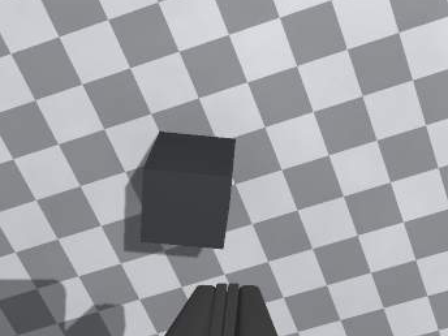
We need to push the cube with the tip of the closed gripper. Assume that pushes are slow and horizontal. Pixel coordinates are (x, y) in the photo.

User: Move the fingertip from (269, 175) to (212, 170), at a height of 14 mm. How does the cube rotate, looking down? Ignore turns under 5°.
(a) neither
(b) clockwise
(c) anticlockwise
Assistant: c
